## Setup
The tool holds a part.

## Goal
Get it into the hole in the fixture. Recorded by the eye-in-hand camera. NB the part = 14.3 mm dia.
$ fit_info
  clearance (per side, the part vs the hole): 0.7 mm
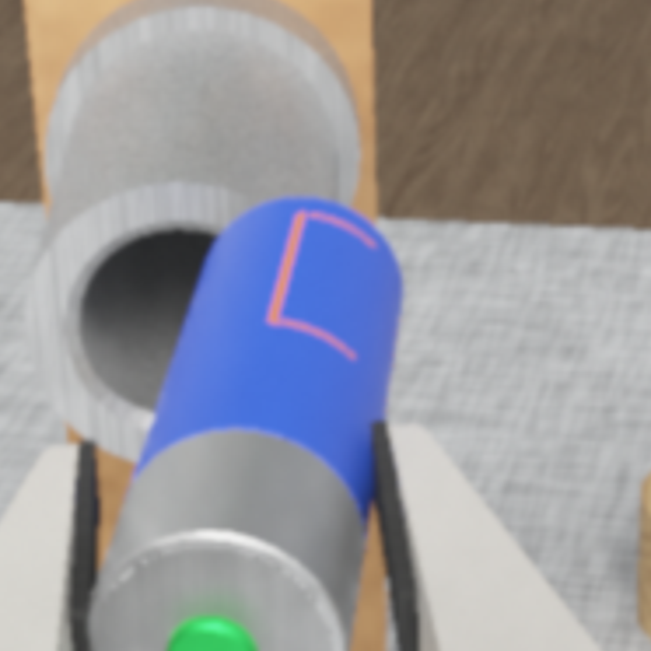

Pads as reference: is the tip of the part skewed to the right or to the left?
Right
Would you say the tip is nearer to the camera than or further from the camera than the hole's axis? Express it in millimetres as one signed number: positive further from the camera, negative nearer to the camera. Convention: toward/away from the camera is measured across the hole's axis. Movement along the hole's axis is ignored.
-7
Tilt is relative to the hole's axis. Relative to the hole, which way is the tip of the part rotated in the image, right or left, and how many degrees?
Right, 5 degrees
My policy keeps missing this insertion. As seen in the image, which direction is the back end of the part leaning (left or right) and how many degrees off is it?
Left, 5 degrees
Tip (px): [303, 289]
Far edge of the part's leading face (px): [295, 379]
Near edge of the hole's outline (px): [186, 233]
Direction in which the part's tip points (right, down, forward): [0.21, -0.47, 0.86]
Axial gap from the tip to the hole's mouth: 7 mm
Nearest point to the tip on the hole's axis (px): [176, 368]
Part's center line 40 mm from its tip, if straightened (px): [299, 573]
